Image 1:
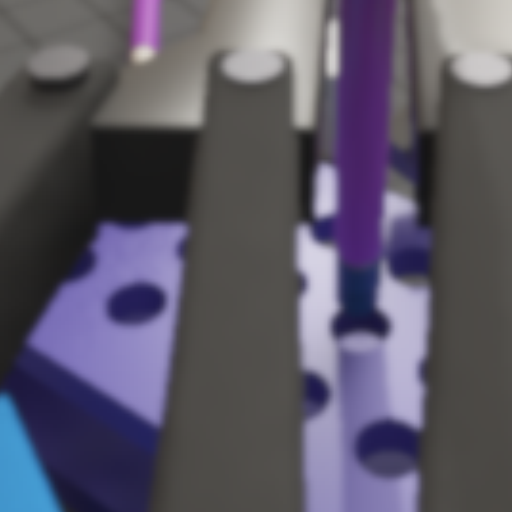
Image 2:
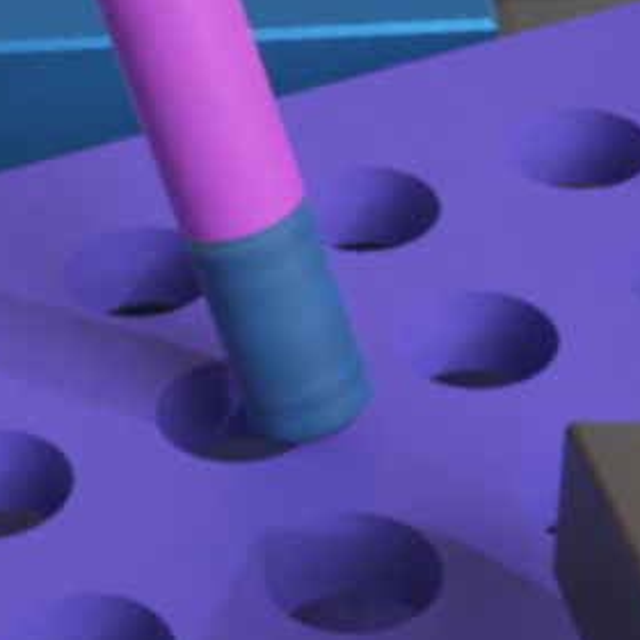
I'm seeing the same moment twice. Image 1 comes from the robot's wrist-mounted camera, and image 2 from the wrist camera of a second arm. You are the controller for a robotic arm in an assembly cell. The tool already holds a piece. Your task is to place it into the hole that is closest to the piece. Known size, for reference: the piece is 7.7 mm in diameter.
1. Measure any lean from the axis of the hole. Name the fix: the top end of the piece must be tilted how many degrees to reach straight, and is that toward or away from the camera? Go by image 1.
18 degrees away from the camera
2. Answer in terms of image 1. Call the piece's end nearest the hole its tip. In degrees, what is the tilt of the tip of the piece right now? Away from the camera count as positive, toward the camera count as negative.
+18°
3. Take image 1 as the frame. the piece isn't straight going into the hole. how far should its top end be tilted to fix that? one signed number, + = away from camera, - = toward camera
+18°
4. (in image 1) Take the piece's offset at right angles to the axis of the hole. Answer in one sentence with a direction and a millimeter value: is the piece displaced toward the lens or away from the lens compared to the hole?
It is displaced 5 mm away from the lens.
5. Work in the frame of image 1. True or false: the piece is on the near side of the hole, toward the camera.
False
